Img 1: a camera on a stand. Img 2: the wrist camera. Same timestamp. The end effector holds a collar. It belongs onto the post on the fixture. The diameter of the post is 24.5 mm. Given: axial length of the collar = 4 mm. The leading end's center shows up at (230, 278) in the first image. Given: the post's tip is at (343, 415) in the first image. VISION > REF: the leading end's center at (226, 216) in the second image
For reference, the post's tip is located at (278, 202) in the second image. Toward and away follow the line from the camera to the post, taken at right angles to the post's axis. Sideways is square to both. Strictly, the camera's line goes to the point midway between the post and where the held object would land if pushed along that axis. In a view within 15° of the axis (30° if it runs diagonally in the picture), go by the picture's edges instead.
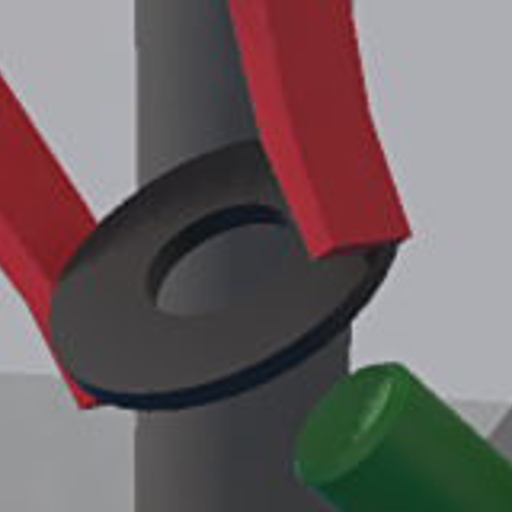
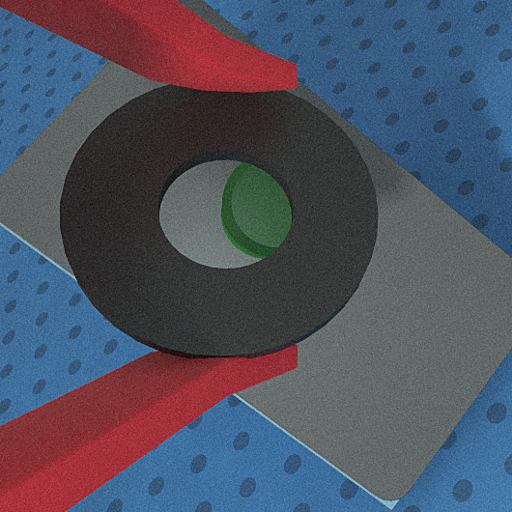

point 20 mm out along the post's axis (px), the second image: (284, 195)
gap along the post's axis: 25 mm
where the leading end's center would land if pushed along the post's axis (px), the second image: (225, 223)
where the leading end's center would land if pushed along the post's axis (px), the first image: (338, 374)
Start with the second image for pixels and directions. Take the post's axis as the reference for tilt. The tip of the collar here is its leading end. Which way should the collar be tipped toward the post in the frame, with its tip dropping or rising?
rising
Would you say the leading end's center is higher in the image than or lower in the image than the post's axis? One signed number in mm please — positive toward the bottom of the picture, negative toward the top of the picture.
5
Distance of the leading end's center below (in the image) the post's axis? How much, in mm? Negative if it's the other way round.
5
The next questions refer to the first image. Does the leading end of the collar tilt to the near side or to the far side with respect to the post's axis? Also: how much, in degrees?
14° to the far side
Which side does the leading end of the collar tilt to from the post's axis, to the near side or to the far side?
far side
